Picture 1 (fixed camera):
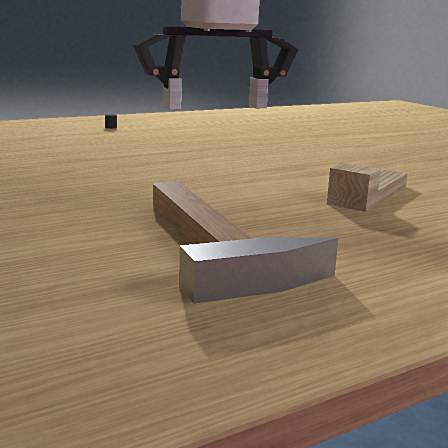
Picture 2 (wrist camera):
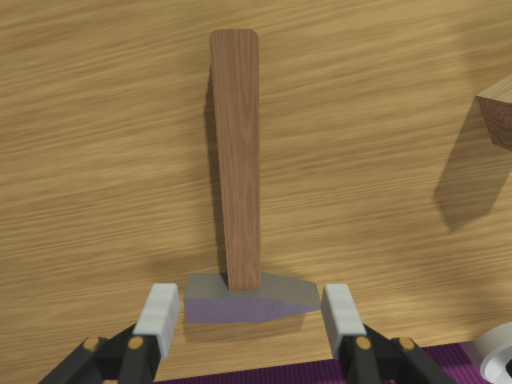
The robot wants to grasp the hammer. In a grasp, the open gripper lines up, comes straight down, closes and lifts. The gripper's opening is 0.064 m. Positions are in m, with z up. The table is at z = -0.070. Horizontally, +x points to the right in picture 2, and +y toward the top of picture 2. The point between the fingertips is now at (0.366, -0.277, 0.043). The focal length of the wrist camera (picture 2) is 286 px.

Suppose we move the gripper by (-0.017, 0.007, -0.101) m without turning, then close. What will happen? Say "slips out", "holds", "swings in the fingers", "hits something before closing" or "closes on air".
swings in the fingers

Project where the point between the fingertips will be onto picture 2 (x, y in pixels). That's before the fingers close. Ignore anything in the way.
(228, 185)

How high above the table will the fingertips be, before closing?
0.012 m

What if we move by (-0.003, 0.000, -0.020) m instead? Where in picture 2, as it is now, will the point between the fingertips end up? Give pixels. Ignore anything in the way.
(245, 266)

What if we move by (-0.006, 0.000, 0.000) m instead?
(236, 296)

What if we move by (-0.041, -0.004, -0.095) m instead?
(196, 200)

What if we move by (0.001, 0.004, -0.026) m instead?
(253, 251)

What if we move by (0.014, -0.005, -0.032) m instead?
(275, 257)

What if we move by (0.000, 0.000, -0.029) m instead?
(250, 253)

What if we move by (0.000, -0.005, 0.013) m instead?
(250, 329)

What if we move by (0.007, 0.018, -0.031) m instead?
(263, 224)
